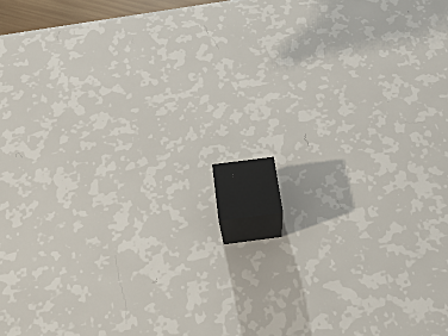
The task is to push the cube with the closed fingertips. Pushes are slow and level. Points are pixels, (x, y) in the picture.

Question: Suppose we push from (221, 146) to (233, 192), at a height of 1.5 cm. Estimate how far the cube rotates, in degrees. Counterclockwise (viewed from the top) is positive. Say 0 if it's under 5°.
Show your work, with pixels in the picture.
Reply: In the picture, it goes mostly down.
The center of mass is at (247, 201).
The push's line passes left of the center of mass.
Pushing down, left of the center of mass, turns it counterclockwise.
Answer: 9
